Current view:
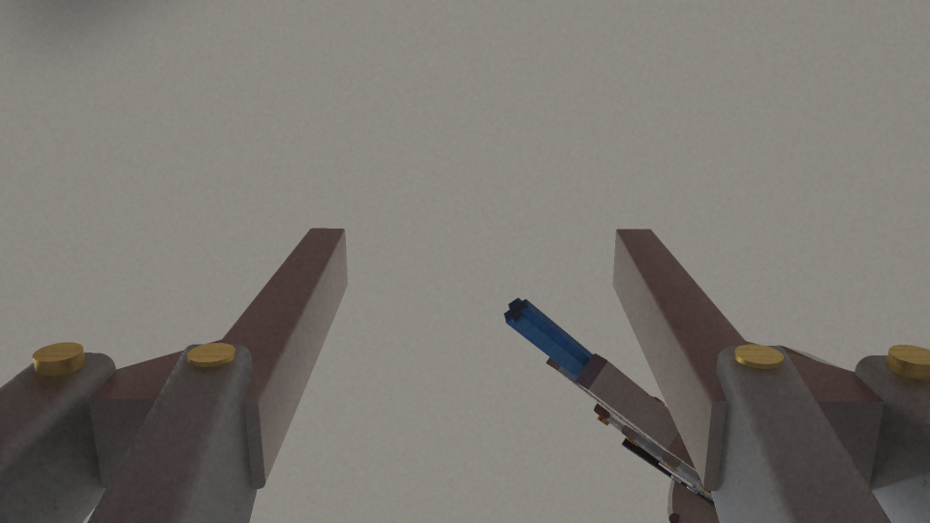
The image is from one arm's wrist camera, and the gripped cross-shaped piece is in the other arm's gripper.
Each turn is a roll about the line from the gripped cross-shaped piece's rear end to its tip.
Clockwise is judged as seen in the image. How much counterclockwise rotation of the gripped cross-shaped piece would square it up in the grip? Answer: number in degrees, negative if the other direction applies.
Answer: 31.3
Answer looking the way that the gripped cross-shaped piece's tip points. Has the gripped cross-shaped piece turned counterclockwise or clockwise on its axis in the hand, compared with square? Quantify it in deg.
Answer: 31.3 degrees counterclockwise
